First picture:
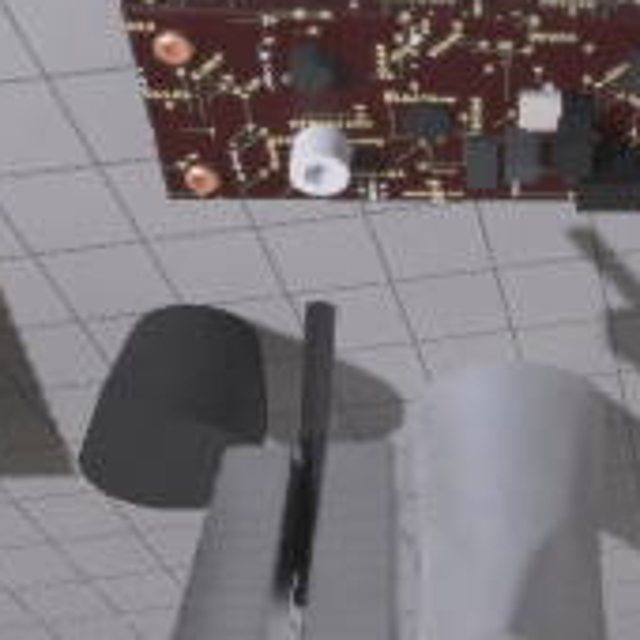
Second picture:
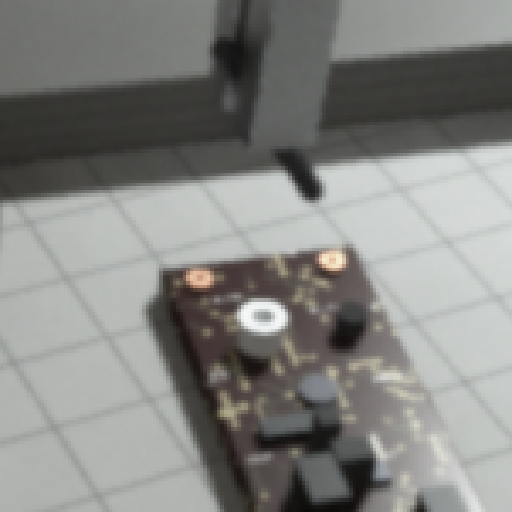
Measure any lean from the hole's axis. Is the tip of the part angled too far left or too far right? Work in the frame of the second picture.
Too far right
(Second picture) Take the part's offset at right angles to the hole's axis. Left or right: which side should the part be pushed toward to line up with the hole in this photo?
left
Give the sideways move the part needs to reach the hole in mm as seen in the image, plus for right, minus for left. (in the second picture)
-6 mm
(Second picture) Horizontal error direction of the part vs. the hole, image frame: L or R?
R
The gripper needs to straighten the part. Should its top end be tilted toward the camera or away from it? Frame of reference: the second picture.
away
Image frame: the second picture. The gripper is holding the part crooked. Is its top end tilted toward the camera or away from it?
toward
